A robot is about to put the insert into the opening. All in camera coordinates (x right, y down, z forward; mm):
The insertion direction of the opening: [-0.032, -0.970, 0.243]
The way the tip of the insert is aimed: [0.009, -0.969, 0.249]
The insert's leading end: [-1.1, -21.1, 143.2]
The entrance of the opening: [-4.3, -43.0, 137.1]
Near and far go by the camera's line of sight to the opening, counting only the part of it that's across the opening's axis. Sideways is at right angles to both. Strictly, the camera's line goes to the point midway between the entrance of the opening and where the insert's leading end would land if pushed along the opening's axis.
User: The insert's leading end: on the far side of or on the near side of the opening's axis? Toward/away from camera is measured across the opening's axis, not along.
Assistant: Far side
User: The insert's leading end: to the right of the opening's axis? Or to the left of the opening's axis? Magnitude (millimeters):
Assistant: Right, 3 mm
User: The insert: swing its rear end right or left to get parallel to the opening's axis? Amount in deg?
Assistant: Right, 2 deg
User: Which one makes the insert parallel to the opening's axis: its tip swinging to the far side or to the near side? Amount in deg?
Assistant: 0 deg
